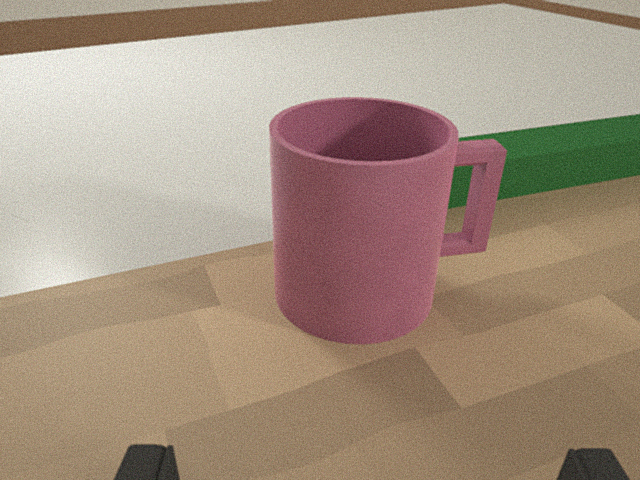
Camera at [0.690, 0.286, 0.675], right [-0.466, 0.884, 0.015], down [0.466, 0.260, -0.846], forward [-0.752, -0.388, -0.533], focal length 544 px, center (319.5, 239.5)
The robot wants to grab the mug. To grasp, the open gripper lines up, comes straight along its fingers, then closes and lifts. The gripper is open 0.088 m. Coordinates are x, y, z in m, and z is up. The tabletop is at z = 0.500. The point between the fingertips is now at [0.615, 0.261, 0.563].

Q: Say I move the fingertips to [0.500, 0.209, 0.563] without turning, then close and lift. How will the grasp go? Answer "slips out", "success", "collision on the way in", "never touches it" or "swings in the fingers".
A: slips out

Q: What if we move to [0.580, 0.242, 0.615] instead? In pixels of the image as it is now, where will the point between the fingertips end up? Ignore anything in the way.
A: [366, 188]

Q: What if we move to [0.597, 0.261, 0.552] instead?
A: [393, 441]
